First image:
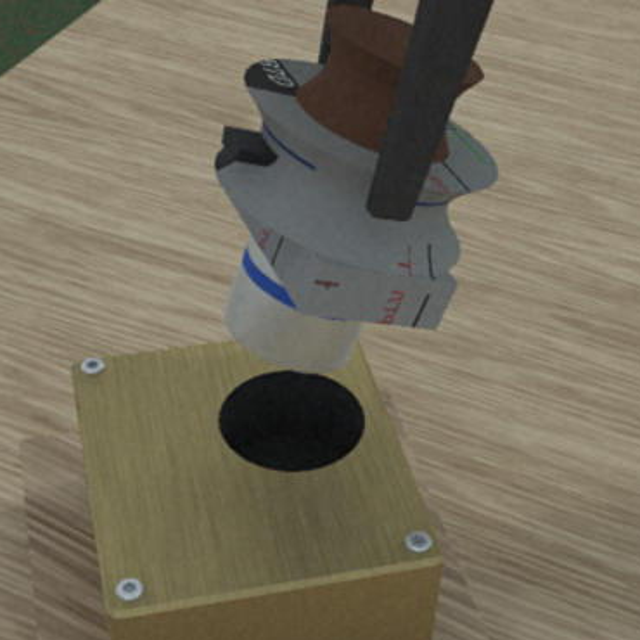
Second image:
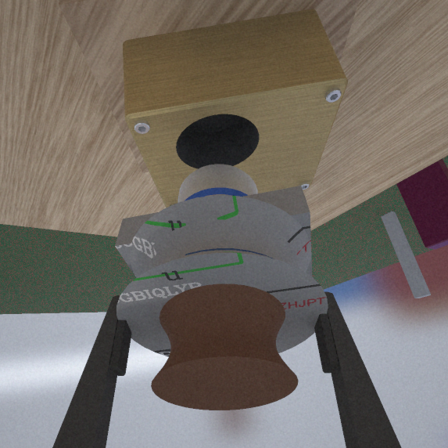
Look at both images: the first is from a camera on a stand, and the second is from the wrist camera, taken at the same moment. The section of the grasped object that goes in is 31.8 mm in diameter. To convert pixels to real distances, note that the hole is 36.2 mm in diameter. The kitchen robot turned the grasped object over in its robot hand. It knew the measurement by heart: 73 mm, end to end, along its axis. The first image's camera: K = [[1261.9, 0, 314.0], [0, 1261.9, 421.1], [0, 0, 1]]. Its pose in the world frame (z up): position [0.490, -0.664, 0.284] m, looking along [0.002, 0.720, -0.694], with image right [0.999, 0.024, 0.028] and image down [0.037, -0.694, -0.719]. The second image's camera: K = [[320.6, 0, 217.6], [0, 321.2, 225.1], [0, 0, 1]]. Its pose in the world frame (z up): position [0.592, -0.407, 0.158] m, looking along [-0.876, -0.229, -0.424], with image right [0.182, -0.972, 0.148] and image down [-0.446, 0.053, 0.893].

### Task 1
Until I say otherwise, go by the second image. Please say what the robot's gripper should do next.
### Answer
Tilt the grasped object's tail end 5° to the right and 21° away from the viewer, pivoting on its tip. Shift the grasped object 3.6 mm to the right. Then slide it straight in.
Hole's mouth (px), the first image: (291, 418)
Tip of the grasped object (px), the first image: (285, 335)
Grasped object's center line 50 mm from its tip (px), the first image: (364, 144)
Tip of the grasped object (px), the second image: (218, 195)
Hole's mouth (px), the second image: (217, 145)
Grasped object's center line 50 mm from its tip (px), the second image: (221, 304)
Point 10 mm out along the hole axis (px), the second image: (221, 164)
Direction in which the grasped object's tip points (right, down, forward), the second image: [-0.02, -0.70, 0.71]
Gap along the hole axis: 24.1 mm
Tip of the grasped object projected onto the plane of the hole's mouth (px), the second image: (210, 148)
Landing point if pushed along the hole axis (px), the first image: (284, 409)

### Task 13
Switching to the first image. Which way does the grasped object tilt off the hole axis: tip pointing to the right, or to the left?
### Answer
Left

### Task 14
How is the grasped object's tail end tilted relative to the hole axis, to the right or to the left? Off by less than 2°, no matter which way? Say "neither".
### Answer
Right
